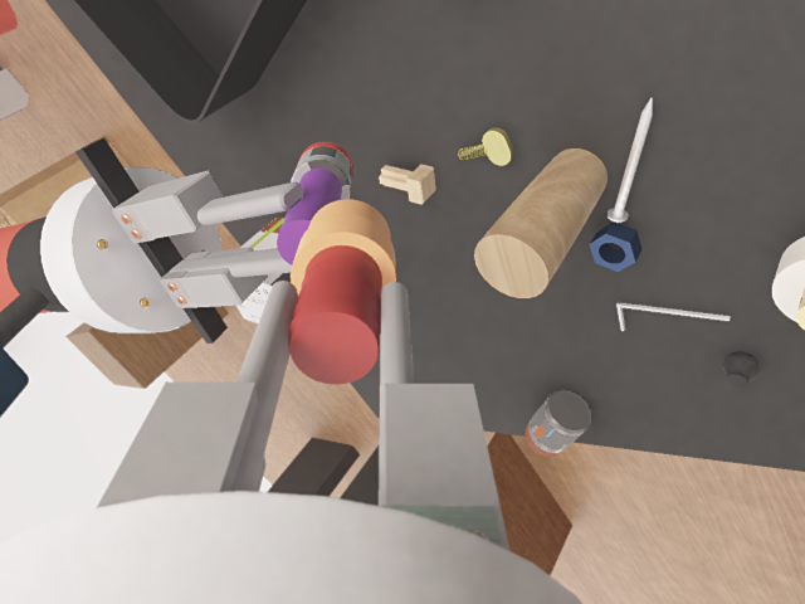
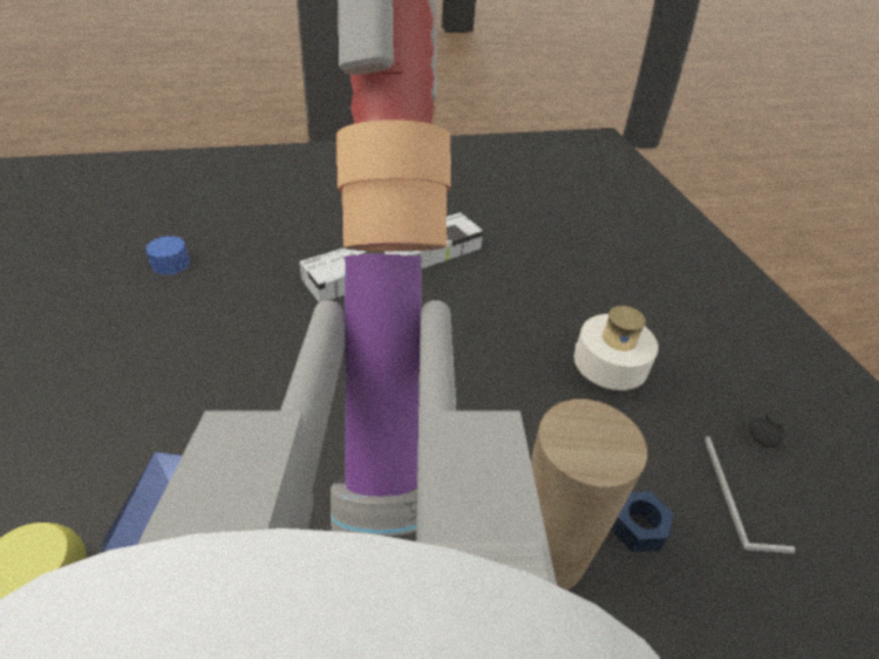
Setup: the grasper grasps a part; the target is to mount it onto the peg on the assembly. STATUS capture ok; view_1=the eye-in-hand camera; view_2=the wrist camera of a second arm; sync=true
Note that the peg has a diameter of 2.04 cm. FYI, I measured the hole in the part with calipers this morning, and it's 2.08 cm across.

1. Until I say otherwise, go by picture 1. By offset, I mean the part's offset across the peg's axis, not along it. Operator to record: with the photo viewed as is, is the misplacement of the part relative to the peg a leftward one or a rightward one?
Rightward
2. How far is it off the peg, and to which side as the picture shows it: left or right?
15.7 mm to the right
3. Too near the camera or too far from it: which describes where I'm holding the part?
Too near the camera.
